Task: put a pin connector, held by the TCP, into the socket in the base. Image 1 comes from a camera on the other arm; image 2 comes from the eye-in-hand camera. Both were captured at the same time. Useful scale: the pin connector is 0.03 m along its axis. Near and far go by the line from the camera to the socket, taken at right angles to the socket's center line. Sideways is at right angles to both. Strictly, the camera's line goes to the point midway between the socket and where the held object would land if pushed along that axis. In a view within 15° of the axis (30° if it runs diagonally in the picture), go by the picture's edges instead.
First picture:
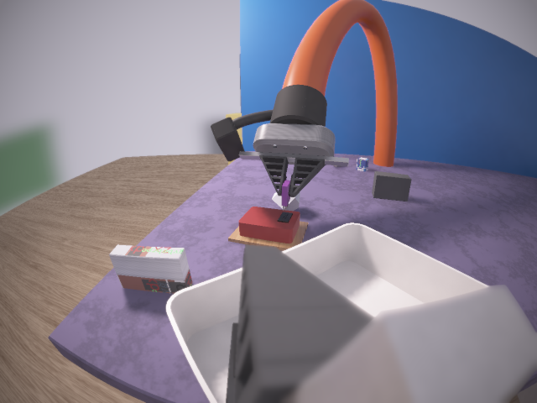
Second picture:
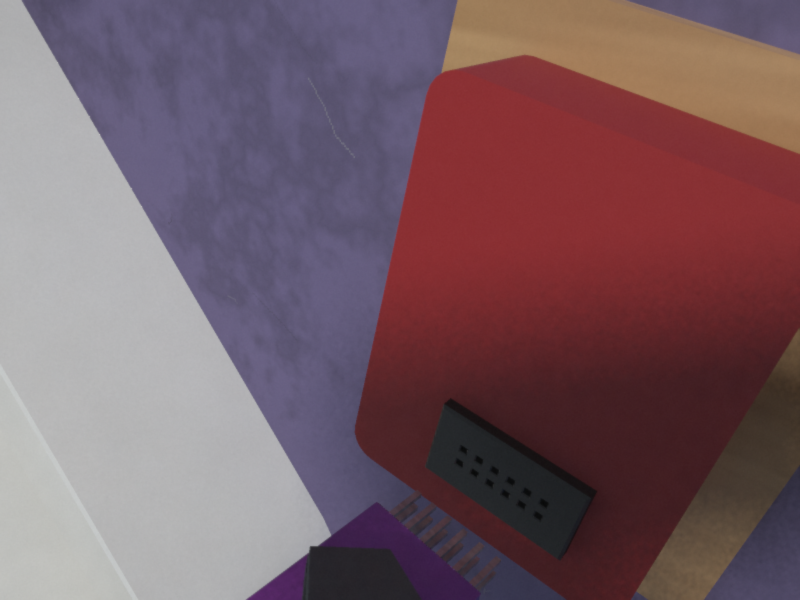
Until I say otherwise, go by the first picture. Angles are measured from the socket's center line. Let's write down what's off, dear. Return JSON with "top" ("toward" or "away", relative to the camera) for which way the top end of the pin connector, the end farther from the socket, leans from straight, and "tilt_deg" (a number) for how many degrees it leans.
{"top": "toward", "tilt_deg": 6.2}
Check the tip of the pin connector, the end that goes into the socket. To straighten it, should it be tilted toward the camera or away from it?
Toward the camera
